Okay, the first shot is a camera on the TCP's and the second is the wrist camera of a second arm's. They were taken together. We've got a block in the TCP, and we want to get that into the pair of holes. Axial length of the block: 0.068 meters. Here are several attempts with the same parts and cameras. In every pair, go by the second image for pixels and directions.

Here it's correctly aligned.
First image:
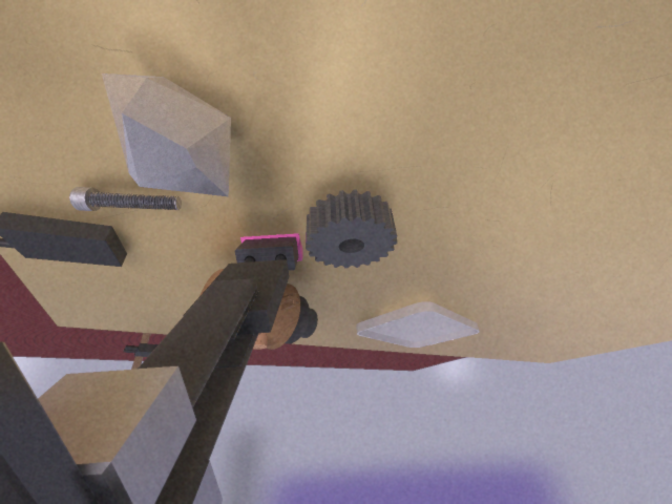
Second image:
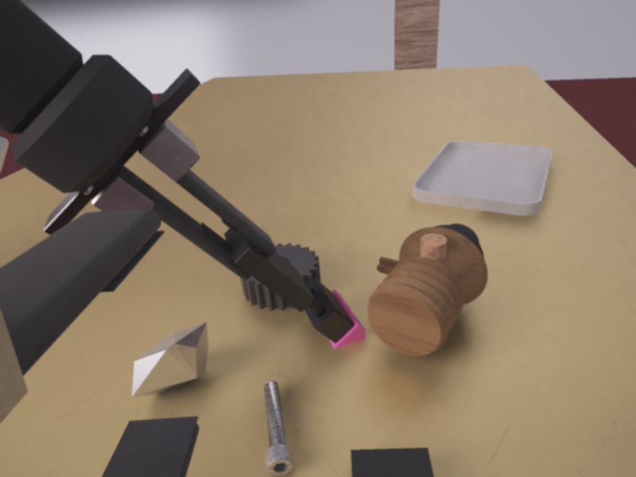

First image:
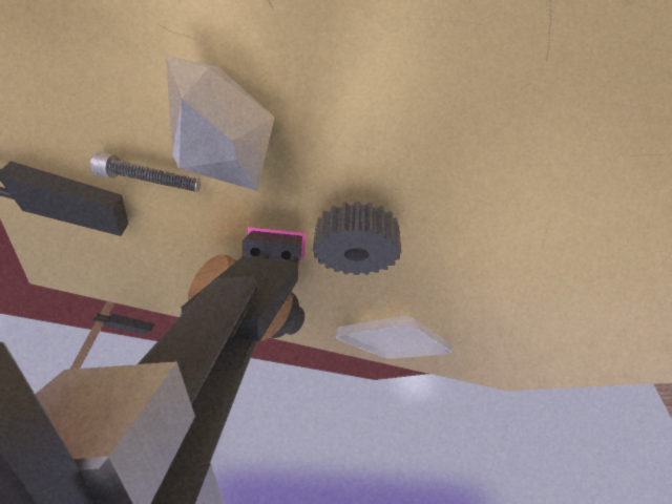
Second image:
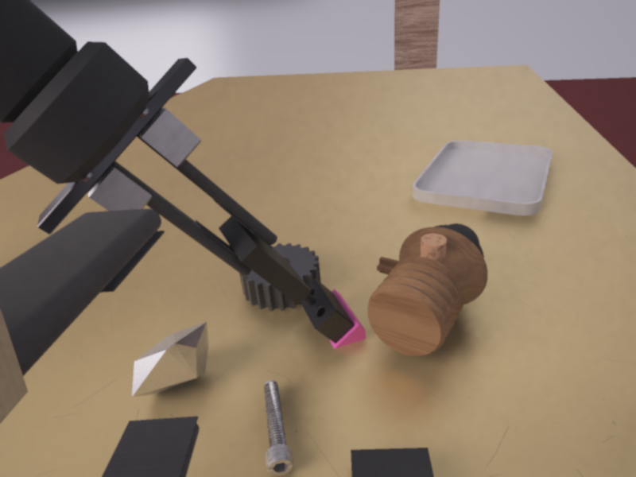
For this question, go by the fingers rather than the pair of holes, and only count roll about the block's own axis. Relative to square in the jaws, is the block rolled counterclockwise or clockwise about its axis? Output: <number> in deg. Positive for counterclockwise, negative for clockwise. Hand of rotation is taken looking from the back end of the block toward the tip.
-7
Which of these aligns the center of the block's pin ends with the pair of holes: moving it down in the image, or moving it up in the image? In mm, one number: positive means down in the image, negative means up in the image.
+1
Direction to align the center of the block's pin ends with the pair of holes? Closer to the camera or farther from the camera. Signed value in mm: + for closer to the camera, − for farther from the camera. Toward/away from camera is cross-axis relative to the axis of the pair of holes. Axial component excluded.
+7

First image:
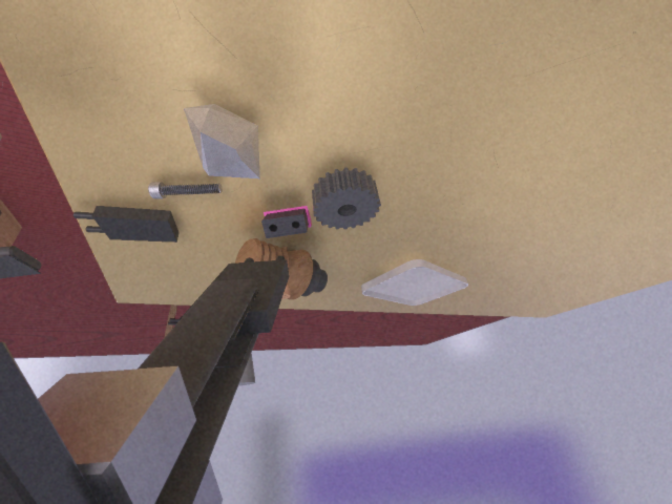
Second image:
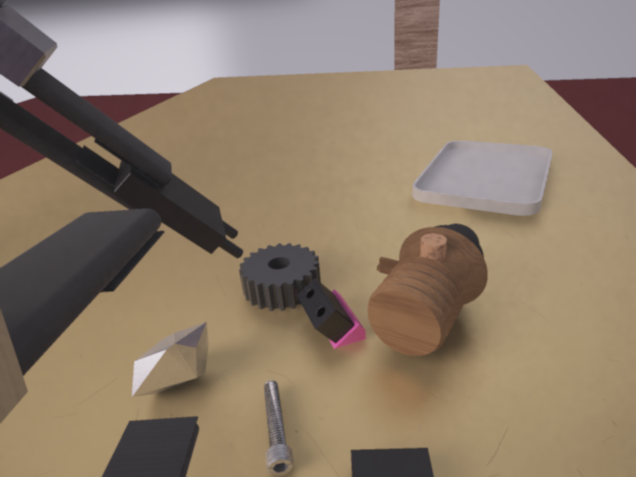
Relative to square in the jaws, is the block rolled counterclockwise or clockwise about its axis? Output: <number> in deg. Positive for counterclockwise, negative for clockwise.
0
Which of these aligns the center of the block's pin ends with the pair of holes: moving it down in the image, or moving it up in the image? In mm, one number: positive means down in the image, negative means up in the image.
-1
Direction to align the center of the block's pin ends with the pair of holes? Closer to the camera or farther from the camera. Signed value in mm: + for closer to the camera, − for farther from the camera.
-2

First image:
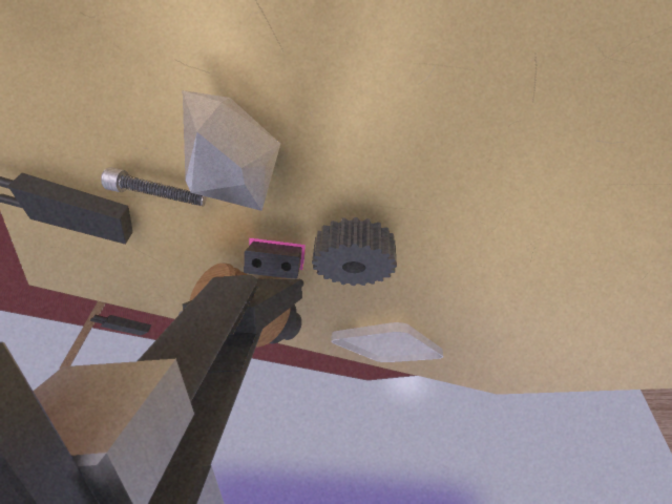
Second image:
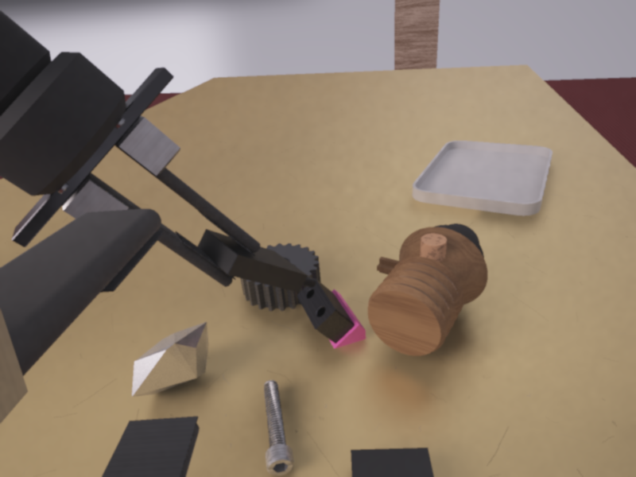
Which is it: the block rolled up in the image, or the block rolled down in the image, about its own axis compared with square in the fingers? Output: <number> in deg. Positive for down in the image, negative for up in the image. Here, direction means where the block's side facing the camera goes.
-2
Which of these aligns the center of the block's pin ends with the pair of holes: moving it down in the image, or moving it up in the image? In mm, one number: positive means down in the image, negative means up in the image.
+8
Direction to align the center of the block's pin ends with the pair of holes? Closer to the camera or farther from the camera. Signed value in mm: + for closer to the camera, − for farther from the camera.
+11

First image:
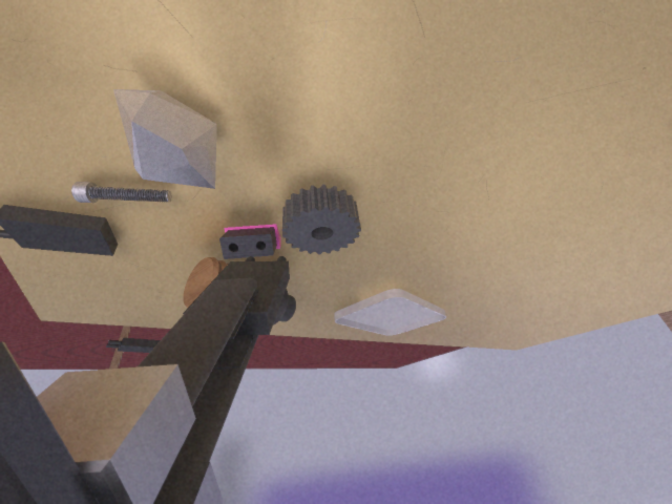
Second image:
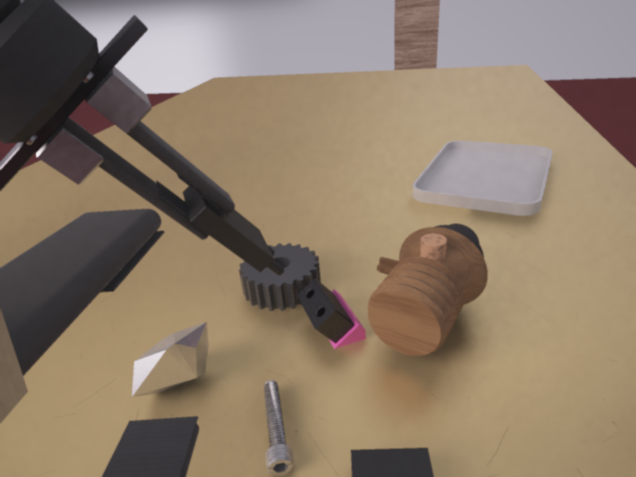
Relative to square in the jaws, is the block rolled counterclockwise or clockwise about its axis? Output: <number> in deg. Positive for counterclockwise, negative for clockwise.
-3
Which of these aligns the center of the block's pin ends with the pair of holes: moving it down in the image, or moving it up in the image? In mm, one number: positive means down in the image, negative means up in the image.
+4
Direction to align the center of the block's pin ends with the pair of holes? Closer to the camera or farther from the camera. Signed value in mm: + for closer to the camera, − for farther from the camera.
+18
